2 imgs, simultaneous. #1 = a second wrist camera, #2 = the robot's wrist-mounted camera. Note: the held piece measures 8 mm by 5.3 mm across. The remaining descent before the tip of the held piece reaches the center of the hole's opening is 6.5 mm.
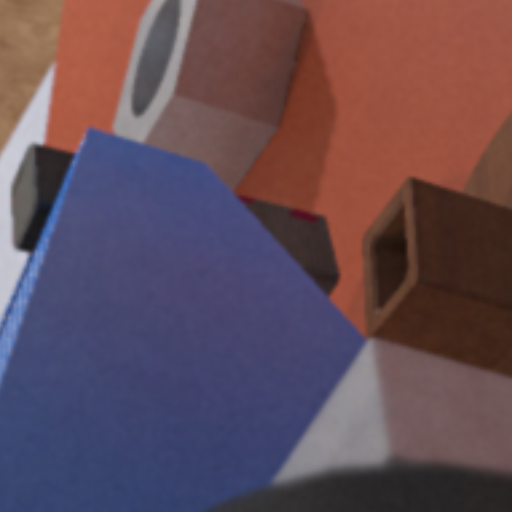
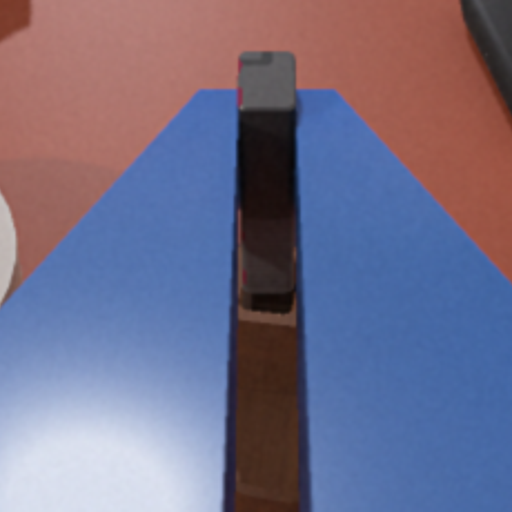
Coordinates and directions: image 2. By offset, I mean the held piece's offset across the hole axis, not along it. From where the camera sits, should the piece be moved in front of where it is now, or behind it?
behind

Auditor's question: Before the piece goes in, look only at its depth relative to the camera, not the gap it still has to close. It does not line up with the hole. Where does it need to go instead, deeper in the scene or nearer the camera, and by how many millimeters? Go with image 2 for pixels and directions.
Deeper in the scene, 3.6 mm

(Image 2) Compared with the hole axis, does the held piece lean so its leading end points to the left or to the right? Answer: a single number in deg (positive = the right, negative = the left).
0

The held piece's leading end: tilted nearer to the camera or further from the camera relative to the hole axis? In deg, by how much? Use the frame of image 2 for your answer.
further, 5°

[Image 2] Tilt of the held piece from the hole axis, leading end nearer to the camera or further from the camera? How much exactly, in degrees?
further, 5°

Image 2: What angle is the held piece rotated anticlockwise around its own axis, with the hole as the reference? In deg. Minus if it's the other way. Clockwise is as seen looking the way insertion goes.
9
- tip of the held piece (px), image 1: (320, 267)
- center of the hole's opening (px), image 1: (388, 257)
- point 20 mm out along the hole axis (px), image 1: (168, 189)
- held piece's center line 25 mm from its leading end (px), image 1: (31, 197)
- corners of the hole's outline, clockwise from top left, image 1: (402, 200), (406, 275), (375, 313), (371, 239)
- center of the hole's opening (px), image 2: (271, 283)
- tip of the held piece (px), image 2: (267, 263)
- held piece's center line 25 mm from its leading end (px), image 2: (266, 84)
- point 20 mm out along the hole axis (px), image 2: (271, 141)
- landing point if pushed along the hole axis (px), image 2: (267, 307)
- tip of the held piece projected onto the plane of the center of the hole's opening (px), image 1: (391, 288)

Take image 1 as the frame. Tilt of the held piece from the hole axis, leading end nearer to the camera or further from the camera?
further

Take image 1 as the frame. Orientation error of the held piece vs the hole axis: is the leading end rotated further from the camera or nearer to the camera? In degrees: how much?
further, 3°

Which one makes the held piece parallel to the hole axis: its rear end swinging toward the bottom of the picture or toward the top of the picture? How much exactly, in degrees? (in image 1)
up, 3°
